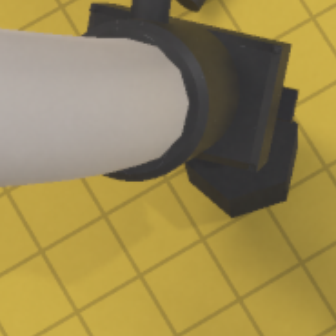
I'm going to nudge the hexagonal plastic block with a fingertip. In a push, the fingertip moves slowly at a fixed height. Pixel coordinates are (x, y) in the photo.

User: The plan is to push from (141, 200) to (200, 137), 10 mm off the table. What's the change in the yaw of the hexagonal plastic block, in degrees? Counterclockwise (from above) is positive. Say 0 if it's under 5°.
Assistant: -22
